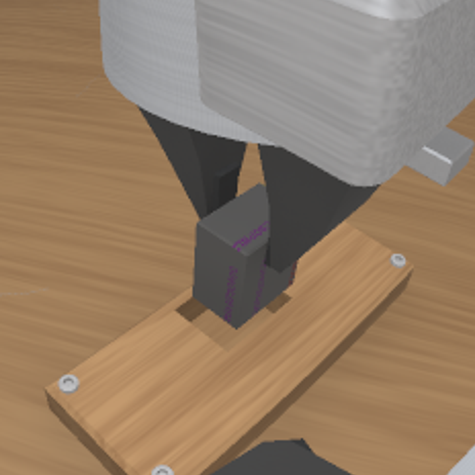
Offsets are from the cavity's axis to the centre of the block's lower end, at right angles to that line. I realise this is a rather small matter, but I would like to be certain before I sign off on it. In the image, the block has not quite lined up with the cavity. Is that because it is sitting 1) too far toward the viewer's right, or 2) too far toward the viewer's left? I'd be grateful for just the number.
1
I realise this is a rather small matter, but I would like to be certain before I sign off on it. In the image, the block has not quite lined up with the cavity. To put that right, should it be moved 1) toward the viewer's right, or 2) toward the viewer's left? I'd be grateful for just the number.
2
